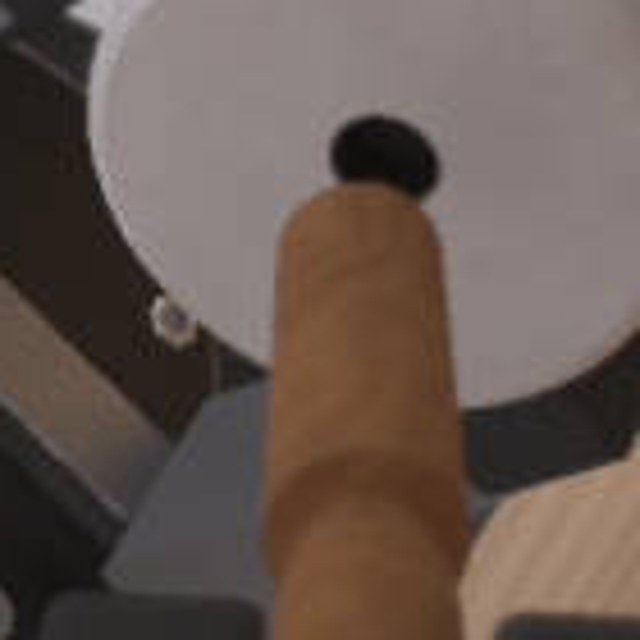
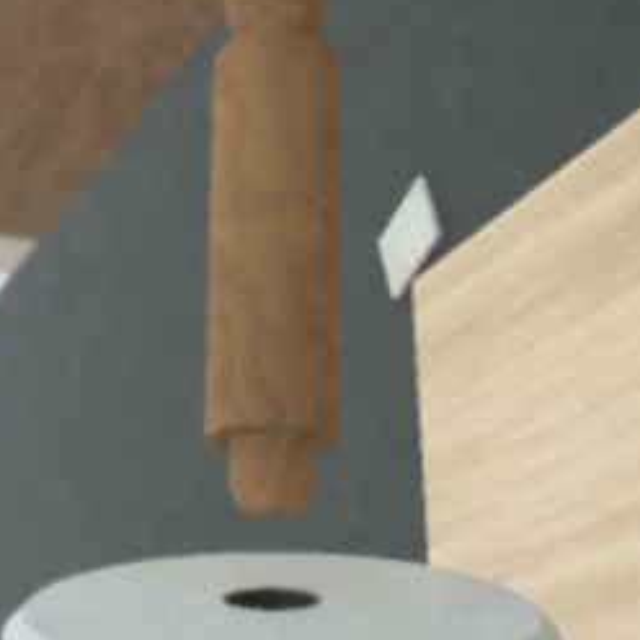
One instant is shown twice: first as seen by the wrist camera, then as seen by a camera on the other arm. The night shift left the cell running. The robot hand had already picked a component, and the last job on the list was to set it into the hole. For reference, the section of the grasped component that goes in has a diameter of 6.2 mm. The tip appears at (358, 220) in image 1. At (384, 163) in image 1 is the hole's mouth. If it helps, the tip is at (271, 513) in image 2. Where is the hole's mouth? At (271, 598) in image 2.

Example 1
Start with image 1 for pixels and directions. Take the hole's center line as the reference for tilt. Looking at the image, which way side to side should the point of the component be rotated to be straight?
Right

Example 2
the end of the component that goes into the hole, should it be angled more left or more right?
right

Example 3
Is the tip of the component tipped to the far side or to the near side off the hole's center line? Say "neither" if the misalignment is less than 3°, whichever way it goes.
Far side

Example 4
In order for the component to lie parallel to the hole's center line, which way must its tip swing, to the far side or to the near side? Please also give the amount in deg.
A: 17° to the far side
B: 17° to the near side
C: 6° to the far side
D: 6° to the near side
B

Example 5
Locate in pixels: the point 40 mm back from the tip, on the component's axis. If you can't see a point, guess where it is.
(367, 575)

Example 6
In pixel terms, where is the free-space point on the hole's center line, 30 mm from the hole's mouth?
(250, 472)

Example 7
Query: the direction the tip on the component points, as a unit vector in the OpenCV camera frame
[0.02, -0.34, 0.94]

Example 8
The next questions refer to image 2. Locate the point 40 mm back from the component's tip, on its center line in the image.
(275, 32)

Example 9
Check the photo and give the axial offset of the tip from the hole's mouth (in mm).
6.4 mm

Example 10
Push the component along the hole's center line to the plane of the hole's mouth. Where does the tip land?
(270, 599)

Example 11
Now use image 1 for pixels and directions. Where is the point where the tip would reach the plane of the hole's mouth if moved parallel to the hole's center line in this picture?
(383, 163)

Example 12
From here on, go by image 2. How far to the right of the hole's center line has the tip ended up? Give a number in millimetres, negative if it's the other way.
-0.1
